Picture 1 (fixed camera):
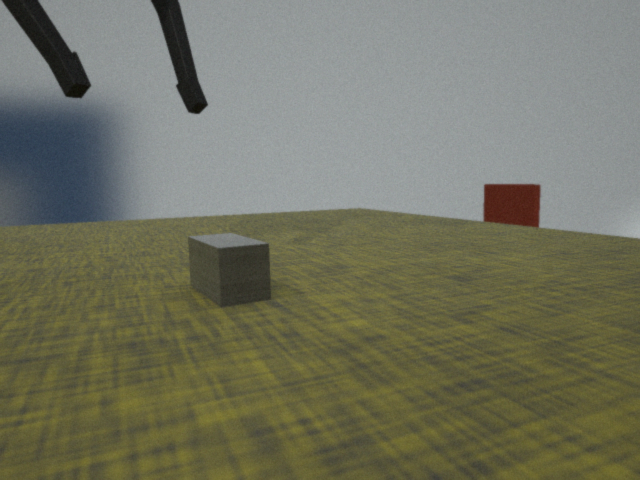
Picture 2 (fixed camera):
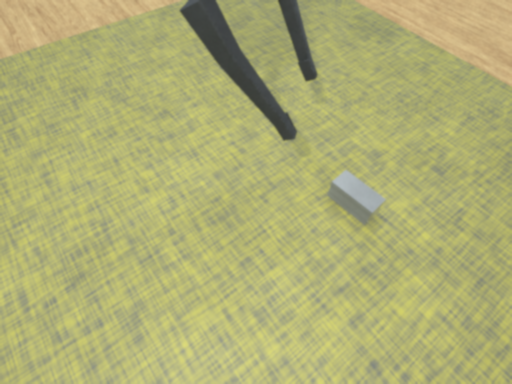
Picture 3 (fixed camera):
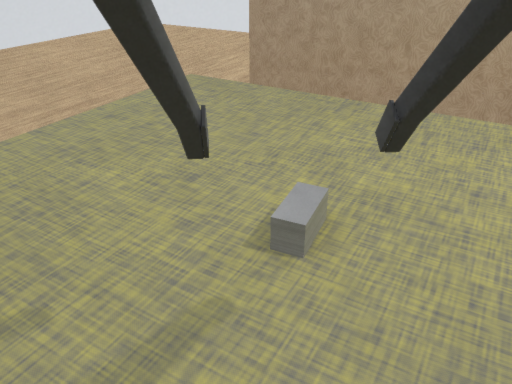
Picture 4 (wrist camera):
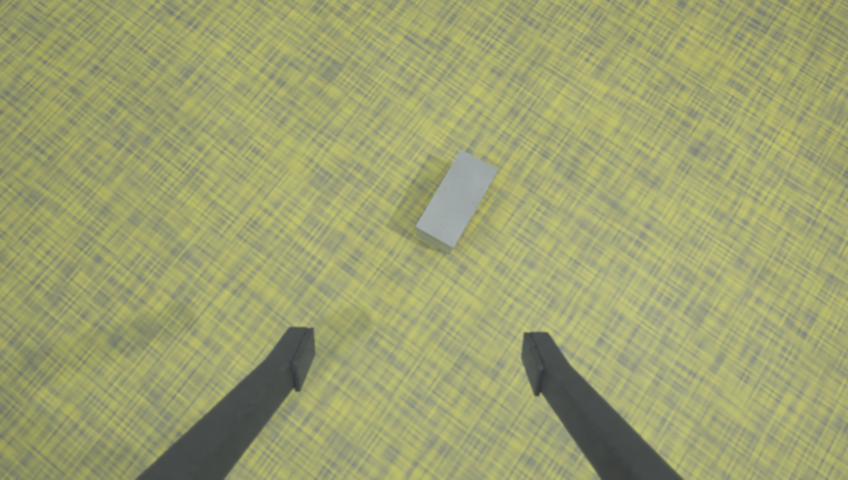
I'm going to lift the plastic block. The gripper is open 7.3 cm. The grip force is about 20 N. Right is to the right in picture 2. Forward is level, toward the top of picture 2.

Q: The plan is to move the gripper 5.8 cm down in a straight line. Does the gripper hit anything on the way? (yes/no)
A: no
